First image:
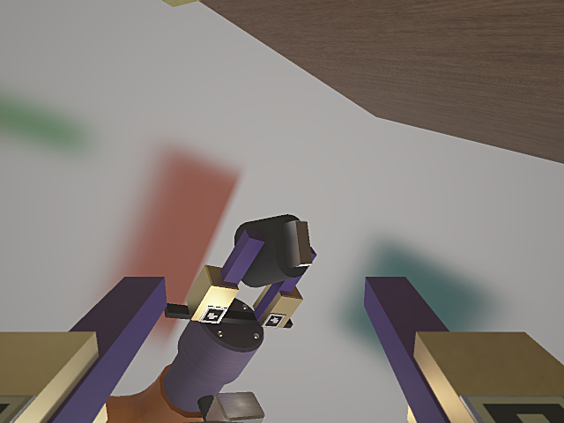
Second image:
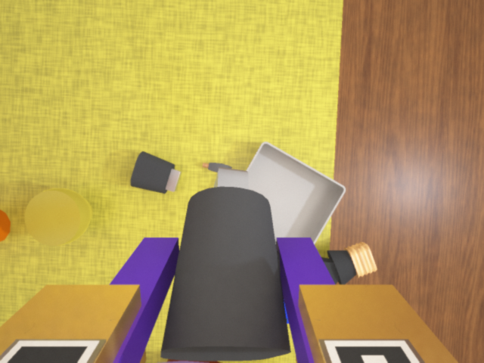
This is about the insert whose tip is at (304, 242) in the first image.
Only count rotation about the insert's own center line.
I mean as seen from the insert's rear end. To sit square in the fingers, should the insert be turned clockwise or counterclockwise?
Counterclockwise

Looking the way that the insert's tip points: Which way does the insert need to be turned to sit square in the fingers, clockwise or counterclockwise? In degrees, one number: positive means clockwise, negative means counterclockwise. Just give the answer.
-13

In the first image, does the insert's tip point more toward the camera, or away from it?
Toward
